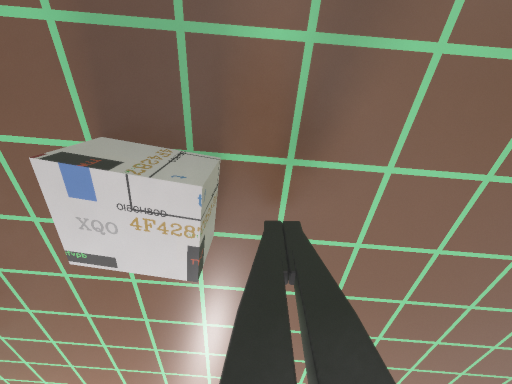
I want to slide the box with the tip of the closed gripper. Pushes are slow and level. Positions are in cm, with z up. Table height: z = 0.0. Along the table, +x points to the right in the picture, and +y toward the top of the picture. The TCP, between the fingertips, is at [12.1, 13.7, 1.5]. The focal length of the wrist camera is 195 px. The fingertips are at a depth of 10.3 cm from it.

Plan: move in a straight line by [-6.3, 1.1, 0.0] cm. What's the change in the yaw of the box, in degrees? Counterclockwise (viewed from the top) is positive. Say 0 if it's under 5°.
0

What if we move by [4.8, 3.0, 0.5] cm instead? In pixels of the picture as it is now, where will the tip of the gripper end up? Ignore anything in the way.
[400, 179]

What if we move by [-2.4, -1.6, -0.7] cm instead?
[239, 239]

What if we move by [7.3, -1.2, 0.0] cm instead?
[412, 246]
